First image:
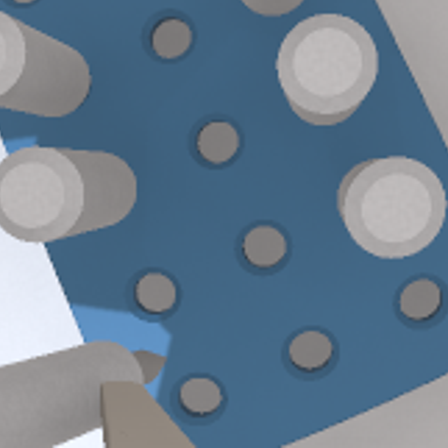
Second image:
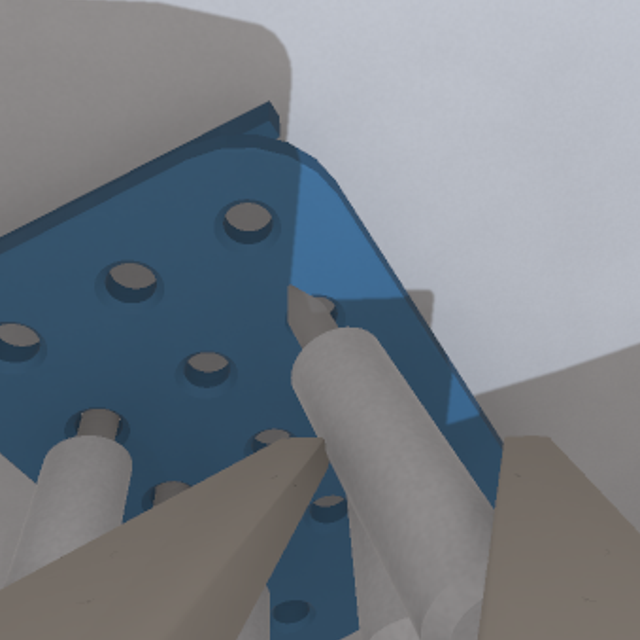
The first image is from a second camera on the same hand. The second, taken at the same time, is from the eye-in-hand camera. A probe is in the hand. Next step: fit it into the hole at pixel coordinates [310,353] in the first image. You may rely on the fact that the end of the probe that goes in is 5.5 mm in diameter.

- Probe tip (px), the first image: [164, 358]
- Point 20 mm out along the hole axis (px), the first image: [309, 376]
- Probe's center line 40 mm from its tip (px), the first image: [39, 403]
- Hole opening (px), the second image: [129, 288]
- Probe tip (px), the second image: [290, 287]
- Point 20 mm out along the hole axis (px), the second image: [107, 372]
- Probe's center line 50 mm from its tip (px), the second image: [428, 519]
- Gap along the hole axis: 5.3 mm
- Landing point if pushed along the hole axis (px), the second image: [289, 268]
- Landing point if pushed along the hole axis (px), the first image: [168, 353]
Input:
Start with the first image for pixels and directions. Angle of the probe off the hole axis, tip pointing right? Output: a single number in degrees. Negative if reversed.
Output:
+15
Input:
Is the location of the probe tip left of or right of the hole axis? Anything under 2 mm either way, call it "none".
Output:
Left
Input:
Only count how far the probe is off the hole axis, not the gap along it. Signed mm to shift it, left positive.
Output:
-22.9 mm
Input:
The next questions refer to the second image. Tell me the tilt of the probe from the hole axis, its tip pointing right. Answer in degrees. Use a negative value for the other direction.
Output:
-15
